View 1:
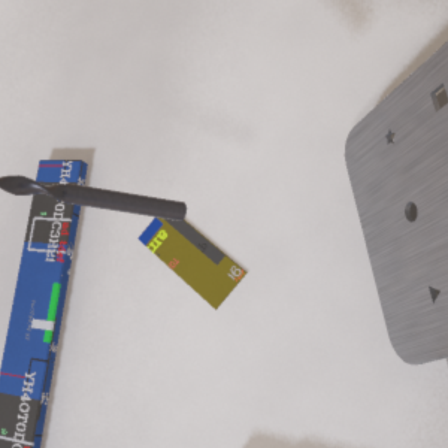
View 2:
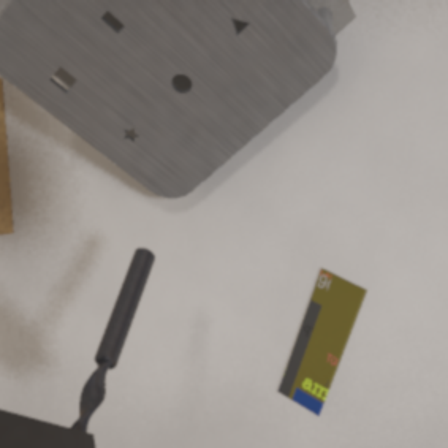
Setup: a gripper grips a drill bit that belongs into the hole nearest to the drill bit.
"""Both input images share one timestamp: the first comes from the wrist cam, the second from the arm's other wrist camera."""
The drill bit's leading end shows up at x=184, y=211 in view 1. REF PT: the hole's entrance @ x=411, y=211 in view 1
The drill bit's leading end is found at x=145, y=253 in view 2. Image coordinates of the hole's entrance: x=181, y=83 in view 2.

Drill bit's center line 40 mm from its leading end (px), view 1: x=29, y=187
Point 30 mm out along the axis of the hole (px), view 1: x=311, y=215
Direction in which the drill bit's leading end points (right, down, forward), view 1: [0.97, 0.16, 0.19]
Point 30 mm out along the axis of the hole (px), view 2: x=169, y=153
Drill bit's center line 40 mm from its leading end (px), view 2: x=92, y=396
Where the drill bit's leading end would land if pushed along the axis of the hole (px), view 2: x=176, y=89
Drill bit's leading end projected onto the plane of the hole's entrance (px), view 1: x=408, y=204
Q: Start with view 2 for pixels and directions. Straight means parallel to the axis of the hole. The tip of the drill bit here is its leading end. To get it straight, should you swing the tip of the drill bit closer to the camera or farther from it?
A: farther
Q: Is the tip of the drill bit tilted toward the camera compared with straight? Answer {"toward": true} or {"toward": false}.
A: {"toward": true}
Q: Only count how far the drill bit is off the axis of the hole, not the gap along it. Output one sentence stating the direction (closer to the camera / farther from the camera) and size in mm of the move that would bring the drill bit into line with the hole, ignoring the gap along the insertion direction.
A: Move it 2.0 mm closer to the camera.
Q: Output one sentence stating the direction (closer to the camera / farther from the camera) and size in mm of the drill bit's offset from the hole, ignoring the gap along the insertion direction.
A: The drill bit is 2.0 mm farther from the camera.
